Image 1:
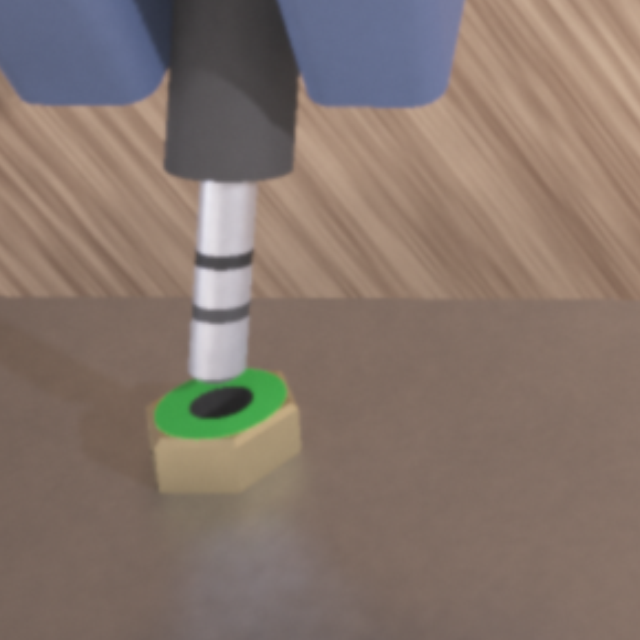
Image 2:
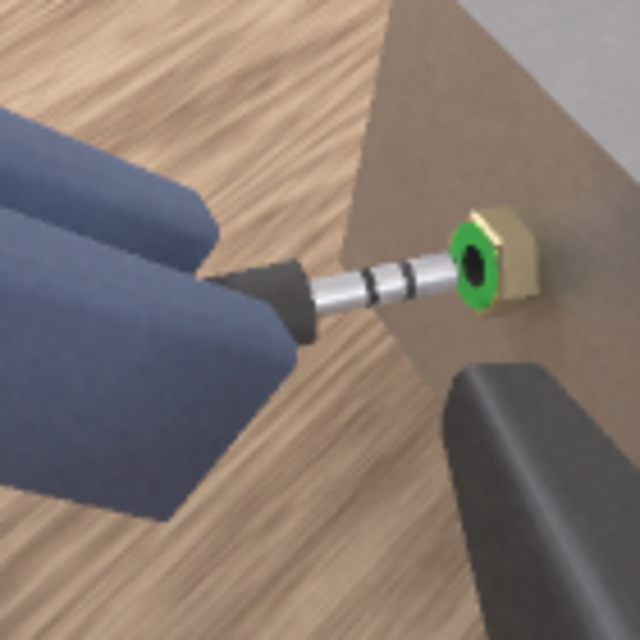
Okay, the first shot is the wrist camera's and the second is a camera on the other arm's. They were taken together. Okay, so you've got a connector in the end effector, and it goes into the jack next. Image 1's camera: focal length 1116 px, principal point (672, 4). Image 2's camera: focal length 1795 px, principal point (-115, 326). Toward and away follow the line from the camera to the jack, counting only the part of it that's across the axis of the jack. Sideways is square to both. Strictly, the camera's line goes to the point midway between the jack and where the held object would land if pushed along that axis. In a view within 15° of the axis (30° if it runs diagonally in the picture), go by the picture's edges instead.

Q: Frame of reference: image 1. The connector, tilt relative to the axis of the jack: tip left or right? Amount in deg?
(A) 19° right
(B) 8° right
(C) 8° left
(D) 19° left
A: C
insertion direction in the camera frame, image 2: [0.97, -0.15, 0.18]
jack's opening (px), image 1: (221, 402)
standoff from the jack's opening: 2.0 mm
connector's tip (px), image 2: (455, 269)
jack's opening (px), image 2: (474, 266)

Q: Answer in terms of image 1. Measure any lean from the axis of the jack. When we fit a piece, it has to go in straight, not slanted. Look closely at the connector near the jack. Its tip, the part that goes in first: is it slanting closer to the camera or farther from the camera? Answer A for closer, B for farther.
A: A
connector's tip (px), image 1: (216, 376)
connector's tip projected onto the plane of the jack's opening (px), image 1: (219, 402)
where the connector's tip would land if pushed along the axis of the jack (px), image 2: (474, 266)
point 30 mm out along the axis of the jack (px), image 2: (158, 313)
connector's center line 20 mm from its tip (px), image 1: (235, 76)
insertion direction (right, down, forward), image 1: [-0.01, 0.98, 0.22]
